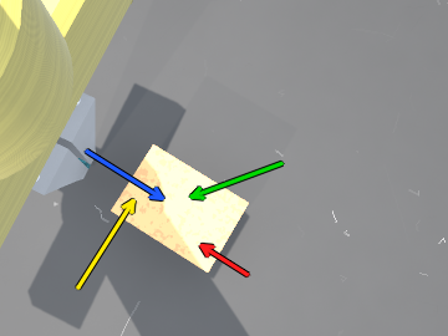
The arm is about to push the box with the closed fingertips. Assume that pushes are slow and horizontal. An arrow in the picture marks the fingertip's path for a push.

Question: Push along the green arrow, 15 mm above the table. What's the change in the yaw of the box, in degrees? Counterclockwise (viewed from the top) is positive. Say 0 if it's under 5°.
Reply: 0
